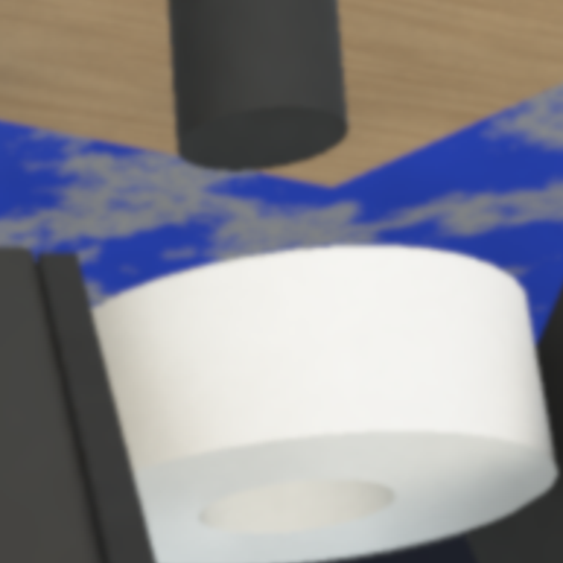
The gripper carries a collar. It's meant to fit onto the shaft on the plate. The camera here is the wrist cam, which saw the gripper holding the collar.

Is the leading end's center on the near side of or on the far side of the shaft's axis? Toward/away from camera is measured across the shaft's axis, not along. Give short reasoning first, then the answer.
Leading end at (273, 342), shaft at (261, 140)
Gap along the axis ≈ 12.6 mm
Pushed straight on, it lands at (259, 149)
Its miss has a component of 8.9 px to the far side
Scale that way ≈ 5.92 px/mm
Offset = 8.9 / 5.92 = 1.5 mm
Final answer: far side

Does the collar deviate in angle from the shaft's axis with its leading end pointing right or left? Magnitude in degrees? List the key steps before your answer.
Leading end at (273, 342)
10 mm back along its center line: (294, 497)
If it were straight, that would be at (284, 501)
The difference has a component of 9.4 px right
At about 17.55 px/mm, that's 9.4 / 17.55 = 0.5 mm
Its rear end leans asin(0.5 / 10) = 3° that way, so its leading end points left
Final answer: 3° left

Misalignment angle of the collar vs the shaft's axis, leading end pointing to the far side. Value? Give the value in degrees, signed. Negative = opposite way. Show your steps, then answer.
If it were straight, the collar would be seen about 75° from end-on
It's seen about 70° from end-on
Its rear end leans 75 - 70 = 5° to the near side, so its leading end points to the far side
Final answer: +5

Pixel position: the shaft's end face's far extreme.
(263, 169)

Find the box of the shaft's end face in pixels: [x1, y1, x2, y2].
[176, 106, 347, 171]

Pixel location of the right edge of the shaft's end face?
(348, 129)

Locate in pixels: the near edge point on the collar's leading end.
(265, 252)

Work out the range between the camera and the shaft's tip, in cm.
11.7 cm

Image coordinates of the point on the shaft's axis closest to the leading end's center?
(275, 335)
